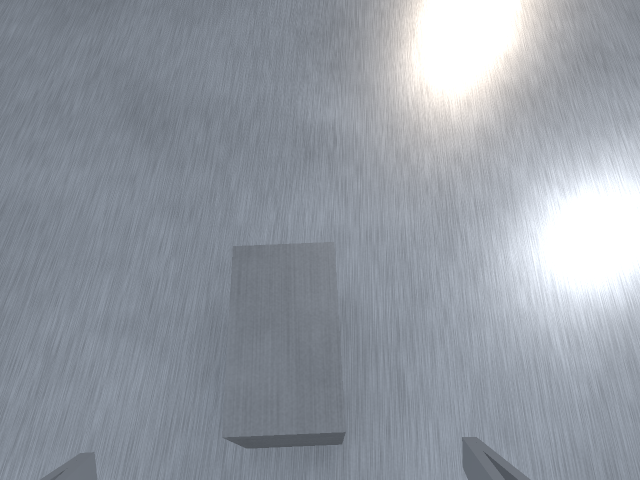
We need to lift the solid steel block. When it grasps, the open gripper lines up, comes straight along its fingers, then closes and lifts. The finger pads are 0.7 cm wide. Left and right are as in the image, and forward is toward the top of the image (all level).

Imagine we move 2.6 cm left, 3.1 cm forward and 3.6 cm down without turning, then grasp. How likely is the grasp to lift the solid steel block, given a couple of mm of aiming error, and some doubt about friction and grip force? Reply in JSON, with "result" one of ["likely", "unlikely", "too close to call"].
{"result": "too close to call"}

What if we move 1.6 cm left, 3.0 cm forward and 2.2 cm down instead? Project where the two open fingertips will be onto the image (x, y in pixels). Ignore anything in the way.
[98, 362] and [377, 351]

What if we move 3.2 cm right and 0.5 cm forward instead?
[232, 442] and [591, 427]
